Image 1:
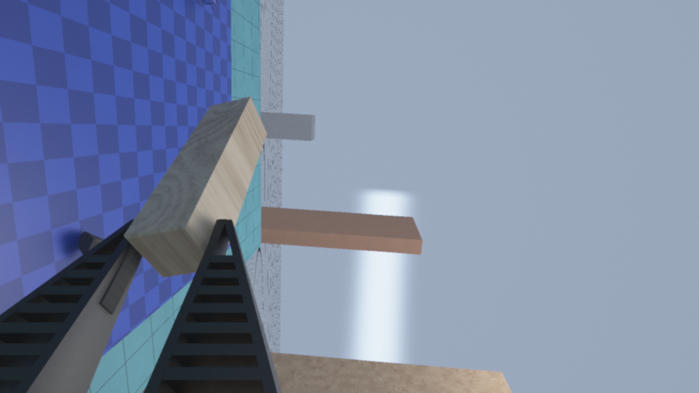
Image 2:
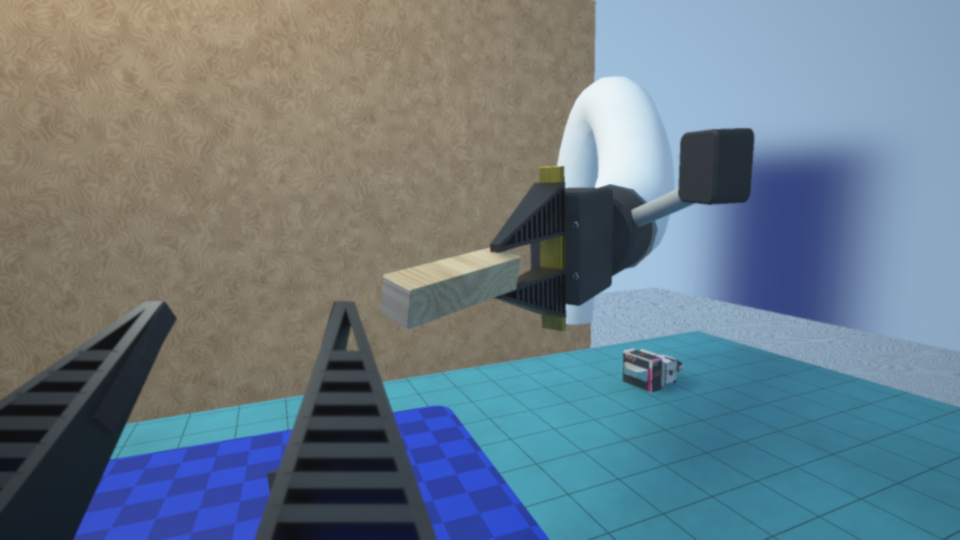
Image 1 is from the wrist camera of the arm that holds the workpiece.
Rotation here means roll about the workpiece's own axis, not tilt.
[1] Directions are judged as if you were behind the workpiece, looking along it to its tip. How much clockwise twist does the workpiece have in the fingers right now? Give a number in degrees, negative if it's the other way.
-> -13
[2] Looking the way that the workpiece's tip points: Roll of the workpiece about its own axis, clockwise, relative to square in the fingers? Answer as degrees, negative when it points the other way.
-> -13
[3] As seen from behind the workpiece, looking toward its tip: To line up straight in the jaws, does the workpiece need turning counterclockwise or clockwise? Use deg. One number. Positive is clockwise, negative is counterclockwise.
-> 13
